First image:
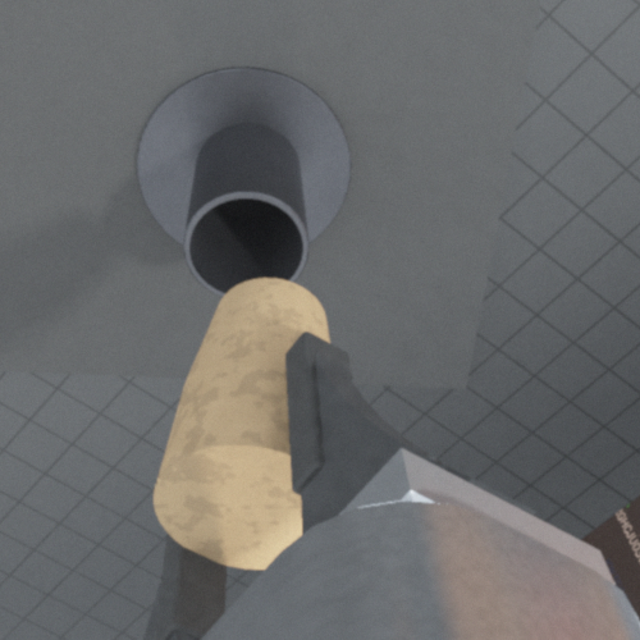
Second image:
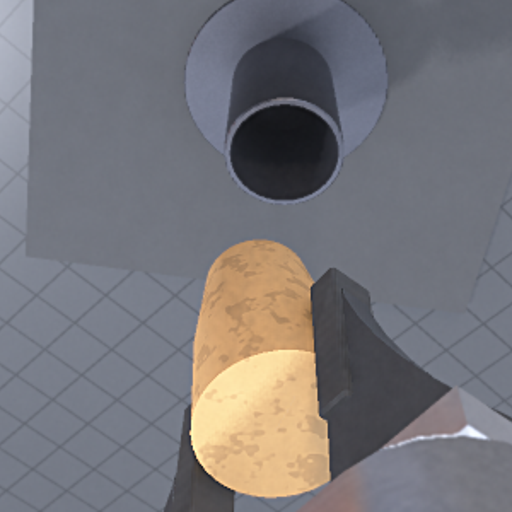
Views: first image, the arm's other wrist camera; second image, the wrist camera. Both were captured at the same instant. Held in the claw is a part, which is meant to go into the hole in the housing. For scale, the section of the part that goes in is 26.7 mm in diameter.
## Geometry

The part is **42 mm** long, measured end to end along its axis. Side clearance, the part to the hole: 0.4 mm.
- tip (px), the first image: [271, 321]
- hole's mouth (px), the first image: [246, 249]
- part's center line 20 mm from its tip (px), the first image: [261, 400]
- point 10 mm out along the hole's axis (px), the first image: [245, 271]
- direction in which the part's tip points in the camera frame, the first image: [0.10, -0.52, 0.85]
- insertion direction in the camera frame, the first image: [0.00, -0.43, 0.90]
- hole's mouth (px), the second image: [284, 153]
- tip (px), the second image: [256, 285]
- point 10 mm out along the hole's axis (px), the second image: [284, 173]
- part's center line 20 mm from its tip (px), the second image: [266, 342]
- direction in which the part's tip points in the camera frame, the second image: [-0.11, -0.33, 0.94]
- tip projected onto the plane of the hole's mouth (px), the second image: [260, 182]
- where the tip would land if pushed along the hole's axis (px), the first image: [268, 216]
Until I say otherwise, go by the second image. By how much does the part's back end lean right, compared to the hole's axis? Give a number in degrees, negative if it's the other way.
6
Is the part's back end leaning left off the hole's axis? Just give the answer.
no
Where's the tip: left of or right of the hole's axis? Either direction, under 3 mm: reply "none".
left
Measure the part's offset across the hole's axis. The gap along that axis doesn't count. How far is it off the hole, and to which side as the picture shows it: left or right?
6.1 mm to the left
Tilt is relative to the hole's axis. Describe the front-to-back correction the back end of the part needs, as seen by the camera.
Leaning away from the camera
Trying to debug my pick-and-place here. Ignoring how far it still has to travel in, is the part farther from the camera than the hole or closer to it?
Farther
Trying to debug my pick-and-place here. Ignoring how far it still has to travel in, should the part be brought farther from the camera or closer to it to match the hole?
Closer
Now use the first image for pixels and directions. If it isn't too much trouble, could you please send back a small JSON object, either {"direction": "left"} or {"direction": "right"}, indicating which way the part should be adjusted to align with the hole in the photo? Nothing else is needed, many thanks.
{"direction": "left"}
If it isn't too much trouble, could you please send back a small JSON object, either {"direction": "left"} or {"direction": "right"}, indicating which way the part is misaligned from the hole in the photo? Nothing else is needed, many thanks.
{"direction": "right"}
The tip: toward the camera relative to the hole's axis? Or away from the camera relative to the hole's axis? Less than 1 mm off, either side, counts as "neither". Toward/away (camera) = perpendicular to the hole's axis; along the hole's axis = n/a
toward
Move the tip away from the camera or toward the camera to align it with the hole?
away
